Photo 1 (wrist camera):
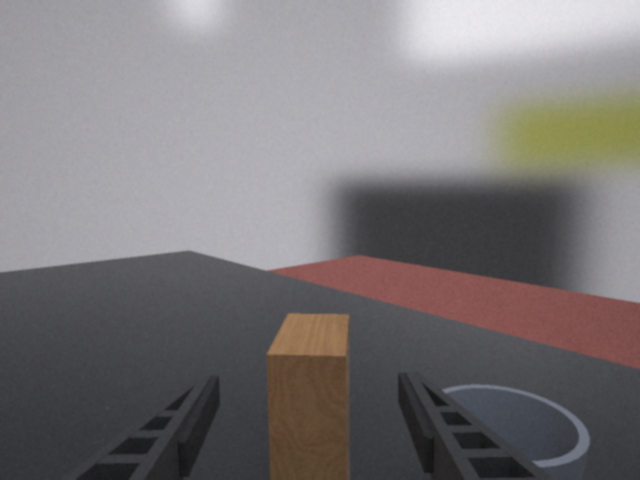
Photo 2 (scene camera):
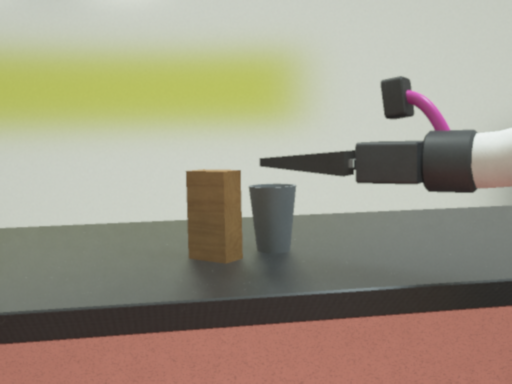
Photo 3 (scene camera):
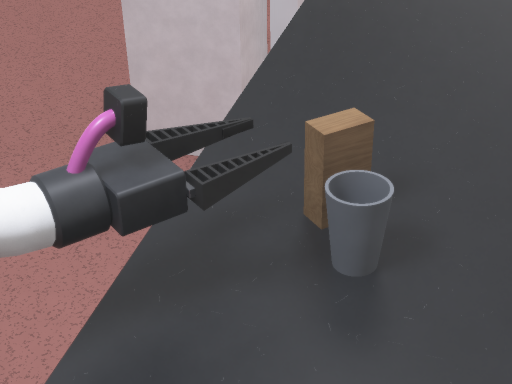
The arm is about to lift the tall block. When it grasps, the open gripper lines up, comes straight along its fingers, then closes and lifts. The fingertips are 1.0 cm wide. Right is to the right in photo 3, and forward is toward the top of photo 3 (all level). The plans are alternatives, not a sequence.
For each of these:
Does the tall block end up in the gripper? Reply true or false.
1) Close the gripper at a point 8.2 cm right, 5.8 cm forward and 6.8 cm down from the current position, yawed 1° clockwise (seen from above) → true
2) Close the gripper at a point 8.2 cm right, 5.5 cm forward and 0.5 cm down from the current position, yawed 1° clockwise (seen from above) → false
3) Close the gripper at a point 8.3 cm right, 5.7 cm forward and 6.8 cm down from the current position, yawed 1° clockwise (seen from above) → true
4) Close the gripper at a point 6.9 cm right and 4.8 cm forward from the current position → false
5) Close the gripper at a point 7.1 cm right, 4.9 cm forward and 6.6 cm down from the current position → true
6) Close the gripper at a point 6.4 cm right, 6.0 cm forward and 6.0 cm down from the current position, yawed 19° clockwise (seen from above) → false
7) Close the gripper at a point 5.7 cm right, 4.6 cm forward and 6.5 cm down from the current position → true
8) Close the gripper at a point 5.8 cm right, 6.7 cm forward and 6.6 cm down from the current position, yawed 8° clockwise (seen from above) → false
